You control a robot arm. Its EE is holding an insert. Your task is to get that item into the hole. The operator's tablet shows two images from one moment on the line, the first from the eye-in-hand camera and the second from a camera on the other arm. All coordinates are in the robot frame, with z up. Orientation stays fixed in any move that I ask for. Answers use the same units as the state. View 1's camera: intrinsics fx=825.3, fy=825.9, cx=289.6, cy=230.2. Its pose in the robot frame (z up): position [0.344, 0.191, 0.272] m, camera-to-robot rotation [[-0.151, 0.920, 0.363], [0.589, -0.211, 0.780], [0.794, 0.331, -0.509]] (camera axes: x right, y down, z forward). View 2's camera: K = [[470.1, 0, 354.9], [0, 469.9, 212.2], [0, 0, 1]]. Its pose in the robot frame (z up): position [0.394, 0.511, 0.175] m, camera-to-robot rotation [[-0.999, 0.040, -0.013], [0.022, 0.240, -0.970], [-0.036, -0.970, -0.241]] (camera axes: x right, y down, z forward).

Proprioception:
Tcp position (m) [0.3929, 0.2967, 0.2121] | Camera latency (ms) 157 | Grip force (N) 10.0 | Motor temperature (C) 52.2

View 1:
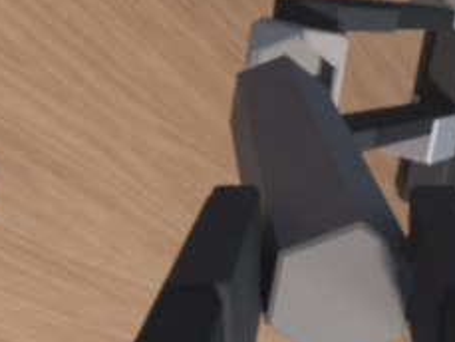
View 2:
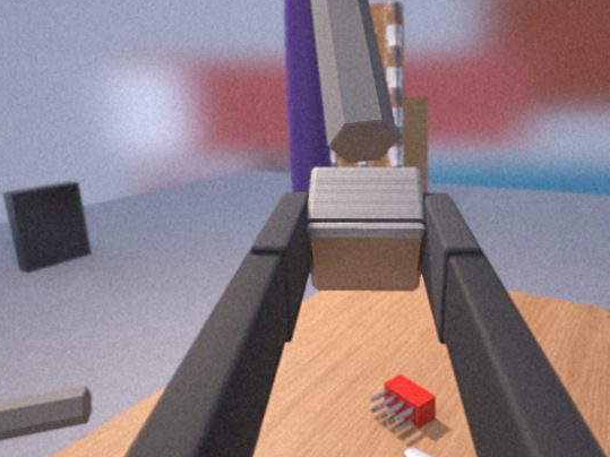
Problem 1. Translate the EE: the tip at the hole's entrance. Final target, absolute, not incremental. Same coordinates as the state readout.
[0.3938, 0.3220, 0.1981]

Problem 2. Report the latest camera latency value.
157 ms
